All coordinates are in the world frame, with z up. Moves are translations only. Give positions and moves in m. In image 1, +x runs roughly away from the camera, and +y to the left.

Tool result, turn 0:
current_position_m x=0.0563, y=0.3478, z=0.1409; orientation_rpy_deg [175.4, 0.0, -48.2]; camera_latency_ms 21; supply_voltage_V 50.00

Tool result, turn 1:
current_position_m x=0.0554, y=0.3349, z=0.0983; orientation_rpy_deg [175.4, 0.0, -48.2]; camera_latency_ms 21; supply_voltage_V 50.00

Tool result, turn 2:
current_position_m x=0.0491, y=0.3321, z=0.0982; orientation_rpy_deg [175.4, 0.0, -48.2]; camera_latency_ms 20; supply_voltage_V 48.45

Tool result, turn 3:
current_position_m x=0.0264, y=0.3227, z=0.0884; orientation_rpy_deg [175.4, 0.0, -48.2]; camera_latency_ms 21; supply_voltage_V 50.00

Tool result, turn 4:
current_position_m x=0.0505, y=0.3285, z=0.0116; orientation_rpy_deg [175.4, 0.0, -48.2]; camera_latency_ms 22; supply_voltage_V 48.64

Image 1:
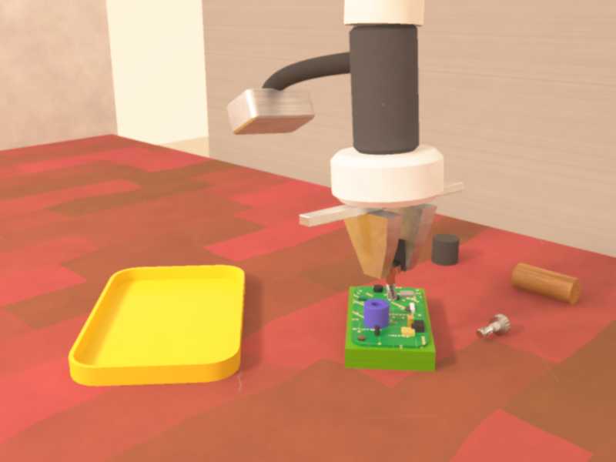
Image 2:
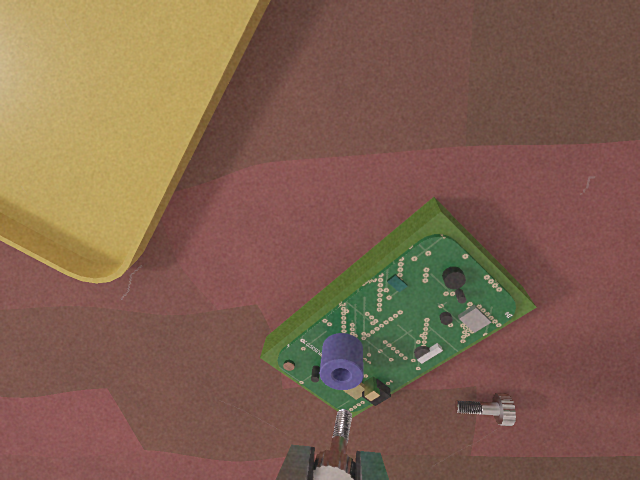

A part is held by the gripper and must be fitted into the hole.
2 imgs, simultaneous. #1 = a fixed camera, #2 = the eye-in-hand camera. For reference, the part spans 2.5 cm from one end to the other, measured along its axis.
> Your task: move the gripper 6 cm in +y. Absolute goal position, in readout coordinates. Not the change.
x=0.0505, y=0.3885, z=0.0116
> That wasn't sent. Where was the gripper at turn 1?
x=0.0554, y=0.3349, z=0.0983
